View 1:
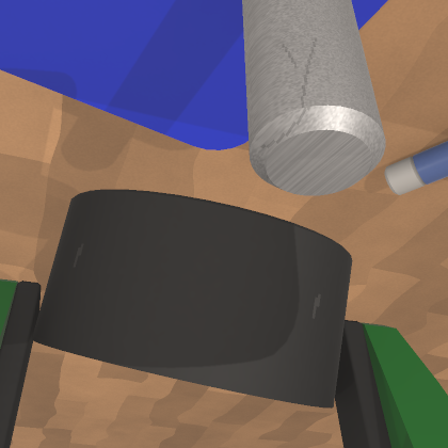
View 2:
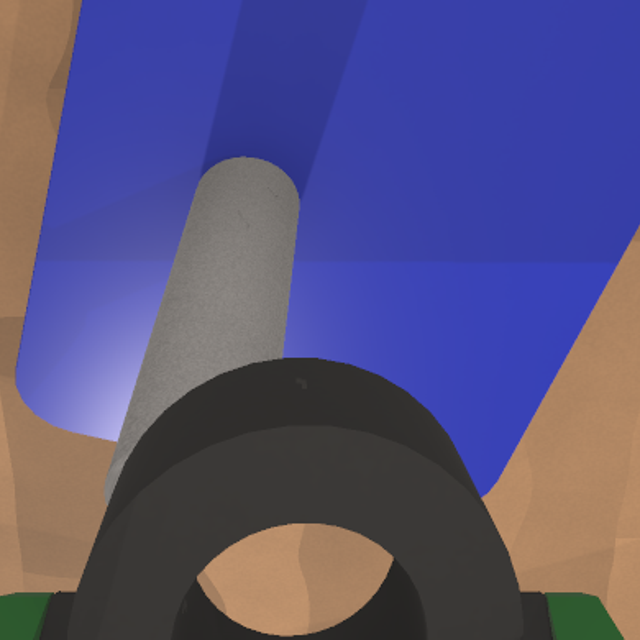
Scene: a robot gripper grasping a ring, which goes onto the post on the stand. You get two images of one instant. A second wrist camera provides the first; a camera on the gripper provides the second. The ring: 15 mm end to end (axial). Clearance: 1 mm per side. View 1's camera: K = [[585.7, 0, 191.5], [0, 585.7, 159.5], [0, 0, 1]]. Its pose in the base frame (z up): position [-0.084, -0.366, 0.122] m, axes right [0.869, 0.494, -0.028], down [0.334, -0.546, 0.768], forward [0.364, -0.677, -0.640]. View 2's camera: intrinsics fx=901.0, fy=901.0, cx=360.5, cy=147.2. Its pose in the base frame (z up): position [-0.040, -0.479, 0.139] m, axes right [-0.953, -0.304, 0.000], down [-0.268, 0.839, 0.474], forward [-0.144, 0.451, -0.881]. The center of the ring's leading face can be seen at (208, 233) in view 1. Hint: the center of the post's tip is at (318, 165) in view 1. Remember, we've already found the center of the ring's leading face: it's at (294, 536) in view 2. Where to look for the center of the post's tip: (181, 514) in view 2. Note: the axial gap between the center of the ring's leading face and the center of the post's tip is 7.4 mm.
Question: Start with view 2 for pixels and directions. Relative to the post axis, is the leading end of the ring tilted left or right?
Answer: Left

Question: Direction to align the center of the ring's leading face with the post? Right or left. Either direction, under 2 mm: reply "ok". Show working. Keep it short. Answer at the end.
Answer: Leading end at (294, 536), post at (181, 514)
Gap along the axis ≈ 7.4 mm
Pushed straight on, it lands at (299, 468)
Its miss has a component of 109.8 px right
Scale that way ≈ 10.58 px/mm
Offset = 109.8 / 10.58 = 10.4 mm
Answer: Left

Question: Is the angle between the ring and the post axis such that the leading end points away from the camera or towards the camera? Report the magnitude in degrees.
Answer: 24° away

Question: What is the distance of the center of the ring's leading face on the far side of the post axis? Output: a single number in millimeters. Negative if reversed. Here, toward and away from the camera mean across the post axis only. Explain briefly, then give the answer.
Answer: View 2: leading end at (294, 536), post at (181, 514)
View 1: leading end at (208, 233), post at (318, 165)
Let g be the gap along the axis, d the offset away from view 2's camera, and s the offset to the right in view 2
s ≈ 10.4 mm
In view 2 it looks 0.4 mm out along the axis: 0.78 g + 0.63 d - 0.04 s = 0.4
In view 1 it looks 6.1 mm out along the axis: 0.78 g - 0.51 d - 0.36 s = 6.1
Solving: g = 7.4 mm, d = -7.9 mm
Answer: -7.9

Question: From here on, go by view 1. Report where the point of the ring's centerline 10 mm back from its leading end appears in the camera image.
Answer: (190, 323)

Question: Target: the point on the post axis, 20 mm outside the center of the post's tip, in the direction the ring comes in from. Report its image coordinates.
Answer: (341, 328)

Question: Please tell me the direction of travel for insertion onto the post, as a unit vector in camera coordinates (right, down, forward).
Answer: [0.03, -0.77, 0.64]

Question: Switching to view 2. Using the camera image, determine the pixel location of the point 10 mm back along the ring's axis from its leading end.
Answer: (298, 604)

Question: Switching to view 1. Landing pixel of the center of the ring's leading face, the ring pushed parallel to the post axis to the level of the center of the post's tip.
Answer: (209, 181)
